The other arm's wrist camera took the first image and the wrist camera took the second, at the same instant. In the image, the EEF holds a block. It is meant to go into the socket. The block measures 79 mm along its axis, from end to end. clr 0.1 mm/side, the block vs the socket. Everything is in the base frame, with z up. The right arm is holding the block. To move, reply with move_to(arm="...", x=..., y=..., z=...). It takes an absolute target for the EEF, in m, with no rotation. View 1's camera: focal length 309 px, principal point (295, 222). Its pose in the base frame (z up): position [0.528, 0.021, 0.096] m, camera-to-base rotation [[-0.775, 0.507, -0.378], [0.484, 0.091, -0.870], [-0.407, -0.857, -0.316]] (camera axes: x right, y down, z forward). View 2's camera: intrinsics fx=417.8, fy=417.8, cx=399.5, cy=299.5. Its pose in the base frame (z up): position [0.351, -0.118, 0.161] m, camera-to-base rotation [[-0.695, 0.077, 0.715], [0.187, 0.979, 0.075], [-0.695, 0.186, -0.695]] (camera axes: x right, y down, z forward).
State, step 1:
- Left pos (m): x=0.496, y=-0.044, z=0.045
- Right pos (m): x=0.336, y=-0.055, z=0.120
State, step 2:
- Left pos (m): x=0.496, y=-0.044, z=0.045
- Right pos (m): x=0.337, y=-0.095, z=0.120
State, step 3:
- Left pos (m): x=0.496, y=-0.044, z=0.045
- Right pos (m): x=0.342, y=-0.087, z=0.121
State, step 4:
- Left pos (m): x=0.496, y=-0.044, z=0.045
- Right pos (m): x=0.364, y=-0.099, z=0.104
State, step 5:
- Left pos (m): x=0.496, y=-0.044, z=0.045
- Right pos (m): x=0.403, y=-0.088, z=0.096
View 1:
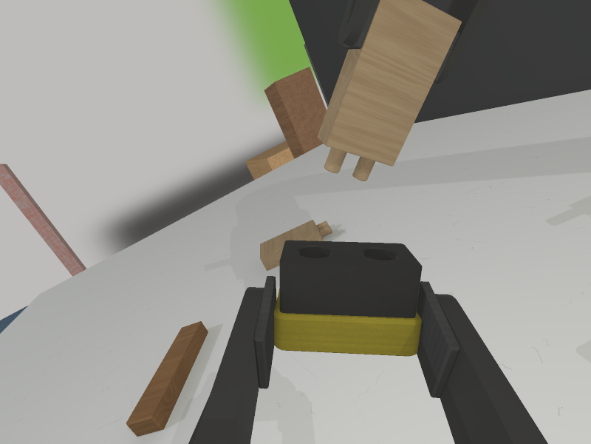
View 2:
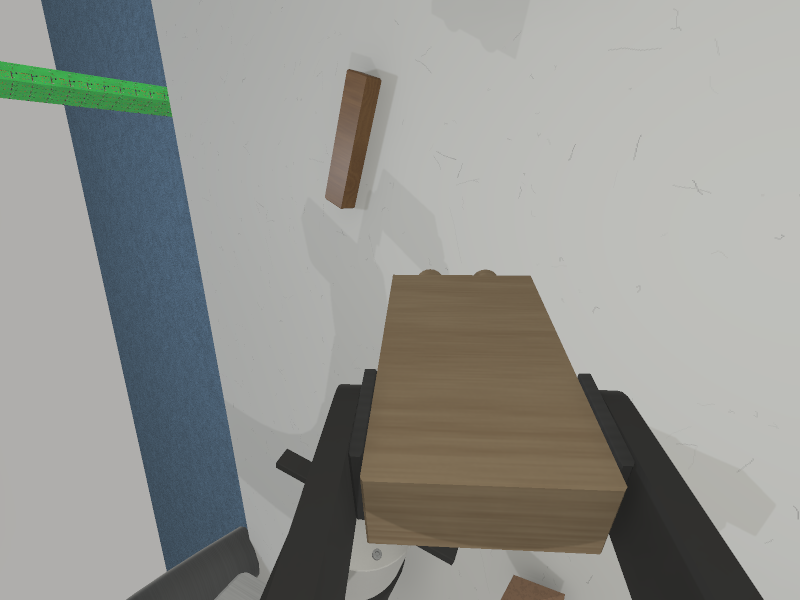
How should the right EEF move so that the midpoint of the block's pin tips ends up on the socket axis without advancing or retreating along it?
move_to(arm="right", x=0.457, y=-0.018, z=0.108)
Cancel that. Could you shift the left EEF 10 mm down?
move_to(arm="left", x=0.496, y=-0.044, z=0.035)
